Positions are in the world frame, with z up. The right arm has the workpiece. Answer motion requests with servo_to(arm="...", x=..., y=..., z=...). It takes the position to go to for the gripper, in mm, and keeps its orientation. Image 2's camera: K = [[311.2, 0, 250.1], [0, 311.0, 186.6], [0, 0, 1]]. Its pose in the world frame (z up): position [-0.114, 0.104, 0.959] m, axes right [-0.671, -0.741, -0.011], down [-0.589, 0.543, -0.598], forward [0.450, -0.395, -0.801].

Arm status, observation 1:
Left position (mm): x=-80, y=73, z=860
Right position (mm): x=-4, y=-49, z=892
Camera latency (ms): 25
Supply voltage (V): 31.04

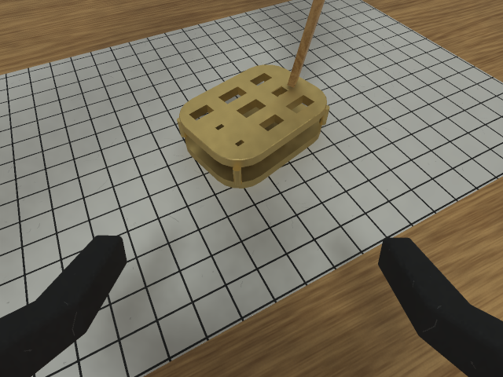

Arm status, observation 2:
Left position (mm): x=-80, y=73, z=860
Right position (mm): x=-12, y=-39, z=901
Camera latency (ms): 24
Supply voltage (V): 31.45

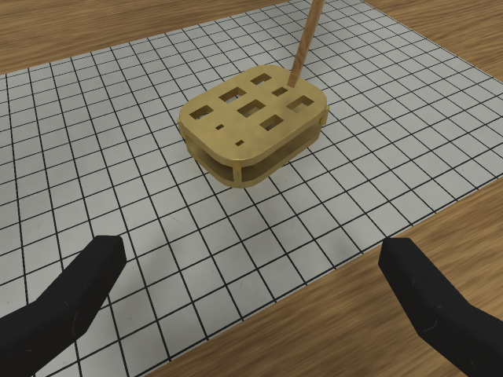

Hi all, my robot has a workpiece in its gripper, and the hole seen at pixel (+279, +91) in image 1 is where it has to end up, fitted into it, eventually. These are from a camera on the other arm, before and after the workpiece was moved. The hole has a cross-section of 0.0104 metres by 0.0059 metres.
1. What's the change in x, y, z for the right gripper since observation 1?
x=-8, y=10, z=9

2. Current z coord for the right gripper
901 mm

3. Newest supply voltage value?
31.45 V
